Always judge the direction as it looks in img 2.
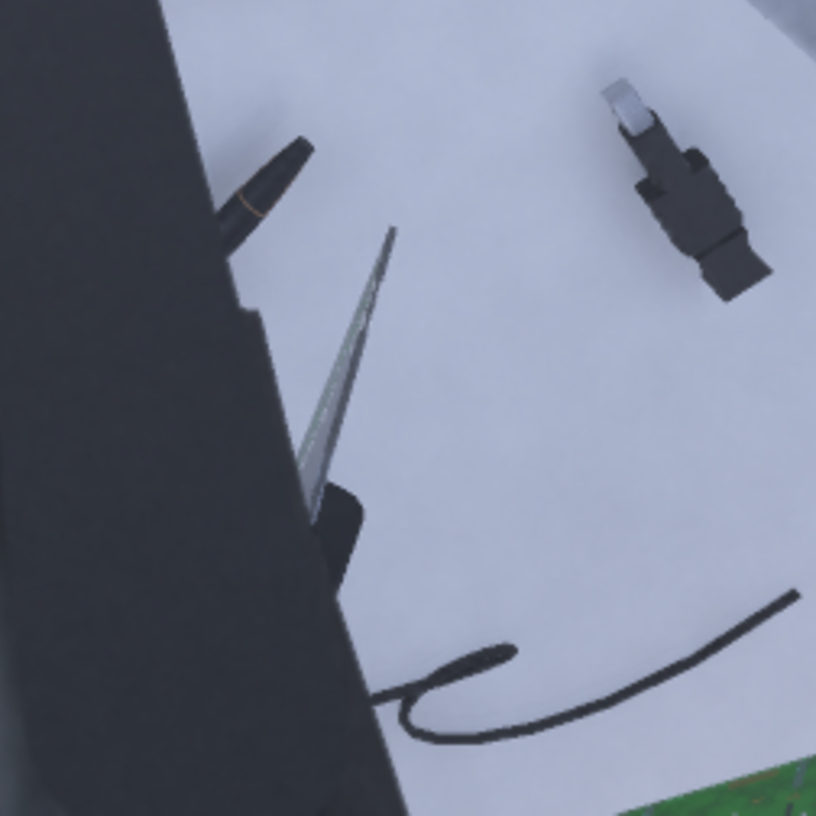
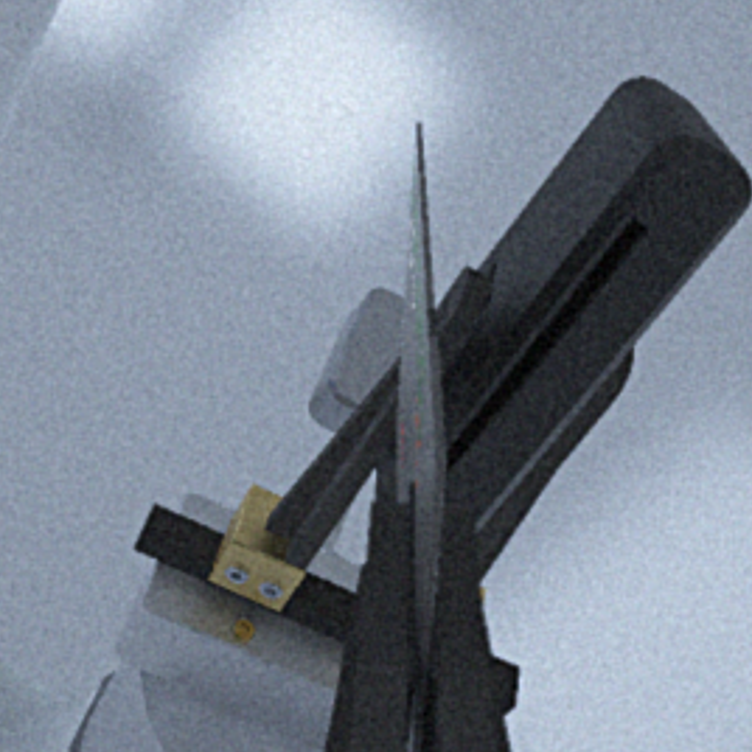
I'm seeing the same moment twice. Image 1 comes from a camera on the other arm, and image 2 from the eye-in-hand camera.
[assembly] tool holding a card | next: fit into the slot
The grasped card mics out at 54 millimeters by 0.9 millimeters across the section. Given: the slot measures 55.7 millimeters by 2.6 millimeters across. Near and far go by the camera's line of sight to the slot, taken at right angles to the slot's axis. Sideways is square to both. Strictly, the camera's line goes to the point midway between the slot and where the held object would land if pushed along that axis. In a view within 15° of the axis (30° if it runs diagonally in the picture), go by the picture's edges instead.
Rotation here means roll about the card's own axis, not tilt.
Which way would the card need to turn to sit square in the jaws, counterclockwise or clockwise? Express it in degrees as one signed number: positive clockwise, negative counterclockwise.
0
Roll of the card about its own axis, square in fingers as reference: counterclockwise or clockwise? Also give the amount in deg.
0 degrees
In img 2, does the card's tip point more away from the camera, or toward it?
away
